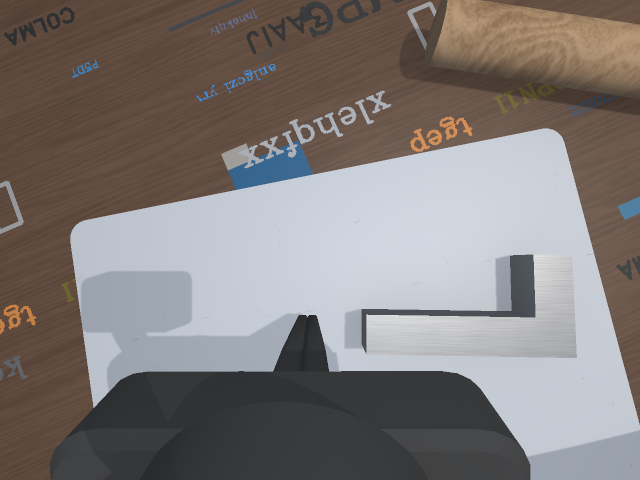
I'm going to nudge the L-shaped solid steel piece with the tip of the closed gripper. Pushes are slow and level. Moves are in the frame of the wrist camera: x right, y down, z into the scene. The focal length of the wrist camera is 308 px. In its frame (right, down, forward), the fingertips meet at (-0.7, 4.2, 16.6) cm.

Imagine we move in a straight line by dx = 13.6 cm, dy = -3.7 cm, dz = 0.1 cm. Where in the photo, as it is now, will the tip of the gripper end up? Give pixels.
(557, 250)

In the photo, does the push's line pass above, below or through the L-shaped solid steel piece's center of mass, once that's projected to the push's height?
Above it

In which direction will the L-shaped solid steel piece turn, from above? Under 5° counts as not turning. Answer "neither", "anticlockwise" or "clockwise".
clockwise

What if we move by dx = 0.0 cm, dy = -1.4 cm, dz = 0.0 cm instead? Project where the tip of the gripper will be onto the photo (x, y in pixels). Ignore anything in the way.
(307, 291)

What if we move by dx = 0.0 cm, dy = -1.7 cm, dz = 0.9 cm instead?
(308, 284)

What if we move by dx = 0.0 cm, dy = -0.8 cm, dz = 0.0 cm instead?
(307, 304)
